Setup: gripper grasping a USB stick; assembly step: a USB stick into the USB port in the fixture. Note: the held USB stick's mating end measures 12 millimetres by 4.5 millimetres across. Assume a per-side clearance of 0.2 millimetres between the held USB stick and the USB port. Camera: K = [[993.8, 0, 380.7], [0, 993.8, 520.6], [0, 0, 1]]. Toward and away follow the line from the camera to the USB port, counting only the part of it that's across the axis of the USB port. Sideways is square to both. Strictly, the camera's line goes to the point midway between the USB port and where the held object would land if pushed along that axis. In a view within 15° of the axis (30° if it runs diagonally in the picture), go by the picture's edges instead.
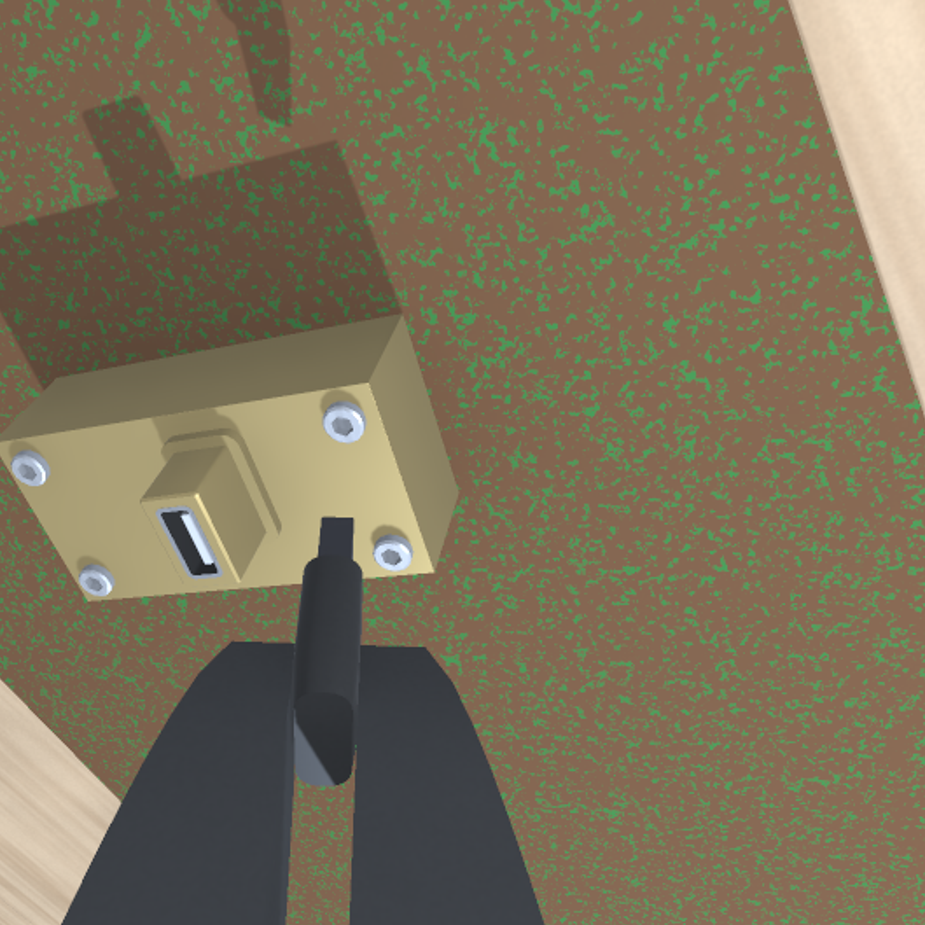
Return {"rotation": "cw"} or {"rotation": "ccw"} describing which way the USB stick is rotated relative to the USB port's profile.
{"rotation": "cw"}
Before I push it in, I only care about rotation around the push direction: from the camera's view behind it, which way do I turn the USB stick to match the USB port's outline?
Counterclockwise
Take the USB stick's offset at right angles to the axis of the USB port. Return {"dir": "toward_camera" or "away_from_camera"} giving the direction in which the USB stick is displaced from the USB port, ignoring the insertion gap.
{"dir": "toward_camera"}
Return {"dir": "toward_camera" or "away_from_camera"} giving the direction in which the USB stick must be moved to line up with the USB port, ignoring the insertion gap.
{"dir": "away_from_camera"}
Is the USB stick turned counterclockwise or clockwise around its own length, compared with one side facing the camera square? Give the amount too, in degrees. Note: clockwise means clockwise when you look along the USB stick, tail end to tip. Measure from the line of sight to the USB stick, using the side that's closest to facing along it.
Counterclockwise, 3.0 deg
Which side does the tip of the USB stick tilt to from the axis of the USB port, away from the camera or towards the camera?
Away
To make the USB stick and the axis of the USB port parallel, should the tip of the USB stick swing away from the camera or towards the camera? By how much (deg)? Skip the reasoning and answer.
Towards, 6.8 deg
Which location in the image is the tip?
(337, 550)
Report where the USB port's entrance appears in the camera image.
(189, 543)
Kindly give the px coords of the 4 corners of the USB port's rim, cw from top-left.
(159, 512), (187, 509), (219, 573), (192, 575)
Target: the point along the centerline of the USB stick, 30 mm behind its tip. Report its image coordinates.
(325, 710)
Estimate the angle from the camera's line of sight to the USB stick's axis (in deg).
38.9 deg
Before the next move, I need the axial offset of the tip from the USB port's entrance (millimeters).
5 mm
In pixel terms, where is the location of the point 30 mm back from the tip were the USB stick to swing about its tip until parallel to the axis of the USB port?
(268, 708)
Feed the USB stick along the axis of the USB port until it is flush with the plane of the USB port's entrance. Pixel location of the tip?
(346, 530)
